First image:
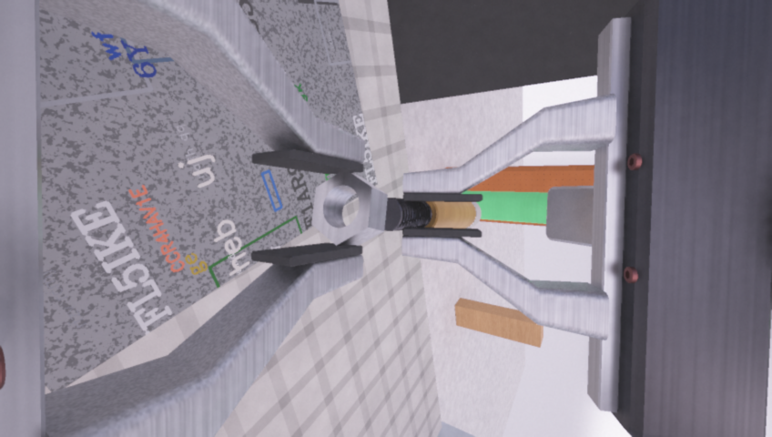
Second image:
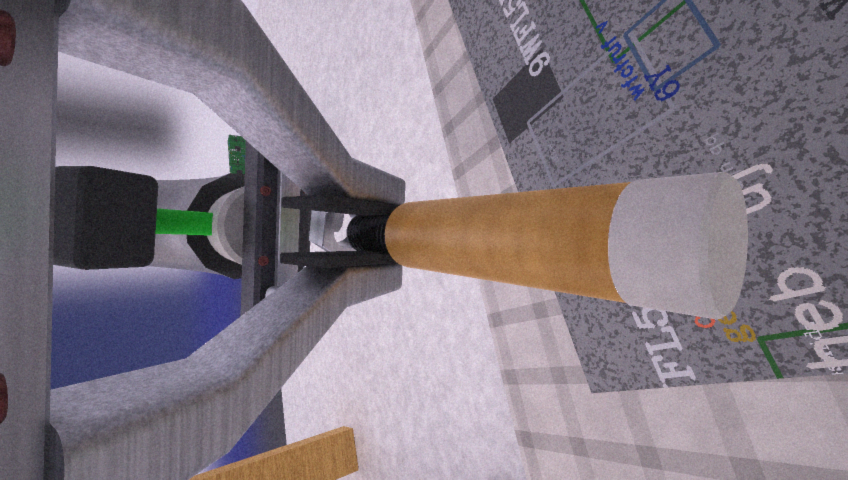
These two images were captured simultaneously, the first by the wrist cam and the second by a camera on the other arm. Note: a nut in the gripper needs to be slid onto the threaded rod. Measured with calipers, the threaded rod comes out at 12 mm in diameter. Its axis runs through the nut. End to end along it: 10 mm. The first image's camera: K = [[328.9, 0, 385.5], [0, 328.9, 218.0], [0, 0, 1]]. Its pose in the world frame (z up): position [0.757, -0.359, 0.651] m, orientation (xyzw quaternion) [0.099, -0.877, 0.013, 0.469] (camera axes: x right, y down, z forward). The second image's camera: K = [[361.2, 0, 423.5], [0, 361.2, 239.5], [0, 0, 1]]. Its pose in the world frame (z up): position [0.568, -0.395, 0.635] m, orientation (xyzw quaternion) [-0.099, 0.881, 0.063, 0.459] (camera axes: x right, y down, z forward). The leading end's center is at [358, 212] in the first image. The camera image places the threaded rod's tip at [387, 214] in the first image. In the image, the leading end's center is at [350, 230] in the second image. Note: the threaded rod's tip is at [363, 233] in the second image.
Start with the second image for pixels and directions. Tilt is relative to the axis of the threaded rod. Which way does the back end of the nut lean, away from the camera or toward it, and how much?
Toward the camera, 5 degrees.
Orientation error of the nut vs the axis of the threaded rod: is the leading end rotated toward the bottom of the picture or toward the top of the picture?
Down
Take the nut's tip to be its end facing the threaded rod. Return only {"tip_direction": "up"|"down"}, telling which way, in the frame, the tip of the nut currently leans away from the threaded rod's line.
{"tip_direction": "down"}
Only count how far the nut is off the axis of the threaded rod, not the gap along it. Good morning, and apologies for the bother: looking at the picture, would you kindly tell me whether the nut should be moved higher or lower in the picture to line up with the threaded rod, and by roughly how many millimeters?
Lower, by 0.7 mm
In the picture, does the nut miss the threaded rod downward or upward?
It misses upward in the picture.
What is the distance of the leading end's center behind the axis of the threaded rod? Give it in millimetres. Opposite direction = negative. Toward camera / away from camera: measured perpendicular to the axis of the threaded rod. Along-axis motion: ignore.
+2.2
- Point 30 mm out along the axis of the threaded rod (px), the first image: [328, 215]
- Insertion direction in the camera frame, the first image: [0.53, -0.02, 0.85]
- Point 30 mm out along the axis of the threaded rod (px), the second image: [325, 231]
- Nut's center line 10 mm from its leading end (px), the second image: [336, 225]
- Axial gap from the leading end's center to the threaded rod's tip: 13.3 mm
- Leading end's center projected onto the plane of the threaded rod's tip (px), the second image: [370, 230]
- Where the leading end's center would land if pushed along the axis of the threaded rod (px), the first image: [381, 212]
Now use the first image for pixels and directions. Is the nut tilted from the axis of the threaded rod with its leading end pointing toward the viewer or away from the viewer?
Away
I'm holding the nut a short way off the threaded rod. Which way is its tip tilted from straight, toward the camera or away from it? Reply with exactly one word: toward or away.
away
